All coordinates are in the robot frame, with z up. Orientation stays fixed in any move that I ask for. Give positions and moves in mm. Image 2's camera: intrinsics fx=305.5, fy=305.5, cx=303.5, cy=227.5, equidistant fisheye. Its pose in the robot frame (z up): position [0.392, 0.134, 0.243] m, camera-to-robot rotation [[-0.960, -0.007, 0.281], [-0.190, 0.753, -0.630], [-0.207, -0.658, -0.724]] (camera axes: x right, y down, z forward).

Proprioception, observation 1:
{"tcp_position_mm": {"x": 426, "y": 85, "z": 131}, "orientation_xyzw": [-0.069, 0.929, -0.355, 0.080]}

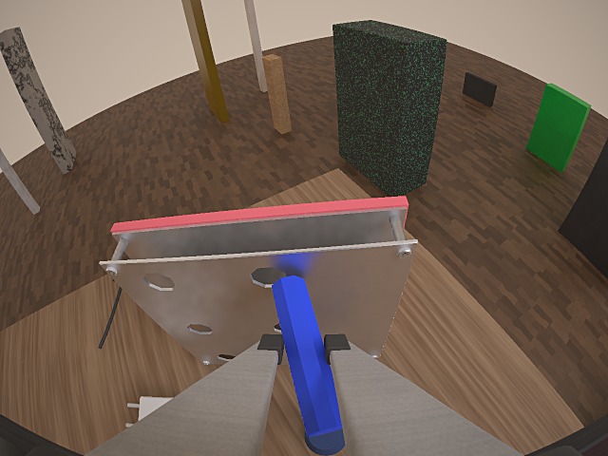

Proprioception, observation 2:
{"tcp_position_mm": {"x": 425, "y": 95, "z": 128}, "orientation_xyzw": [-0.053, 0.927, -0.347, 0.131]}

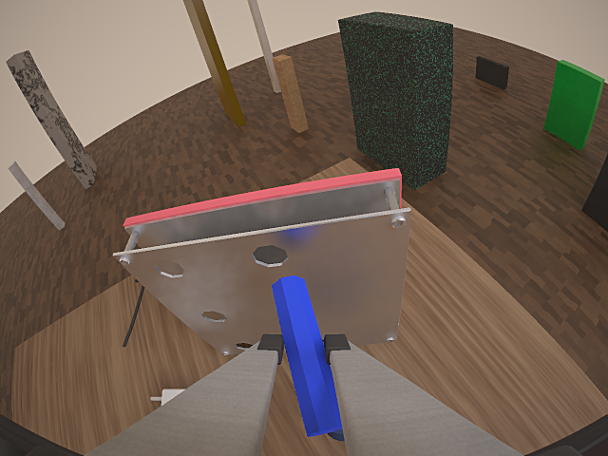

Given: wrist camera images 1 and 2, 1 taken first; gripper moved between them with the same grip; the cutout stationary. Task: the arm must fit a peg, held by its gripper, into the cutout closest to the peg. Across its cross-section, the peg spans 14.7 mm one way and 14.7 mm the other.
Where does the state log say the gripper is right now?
{"x": 425, "y": 95, "z": 128}
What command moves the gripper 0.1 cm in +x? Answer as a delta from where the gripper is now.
{"x": 1, "y": 0, "z": 0}
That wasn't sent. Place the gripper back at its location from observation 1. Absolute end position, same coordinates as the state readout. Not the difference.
{"x": 426, "y": 85, "z": 131}
